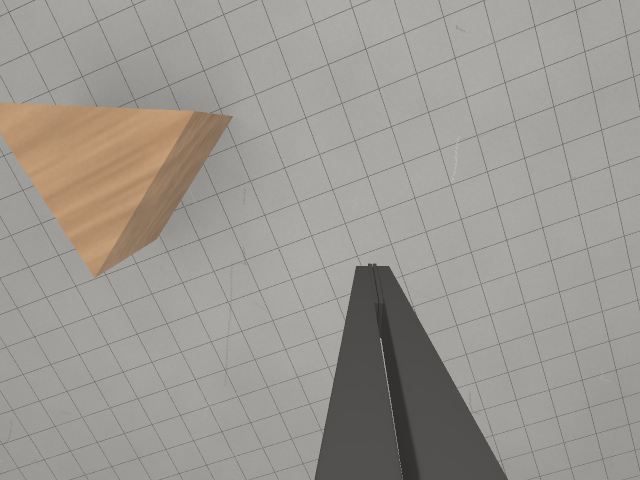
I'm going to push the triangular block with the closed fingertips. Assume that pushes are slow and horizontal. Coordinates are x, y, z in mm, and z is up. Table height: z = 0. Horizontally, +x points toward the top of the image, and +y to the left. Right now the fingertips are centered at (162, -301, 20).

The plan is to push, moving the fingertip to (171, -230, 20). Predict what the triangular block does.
It slides, and turns clockwise by about 35° (seen from above).

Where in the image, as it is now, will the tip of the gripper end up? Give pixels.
(80, 240)
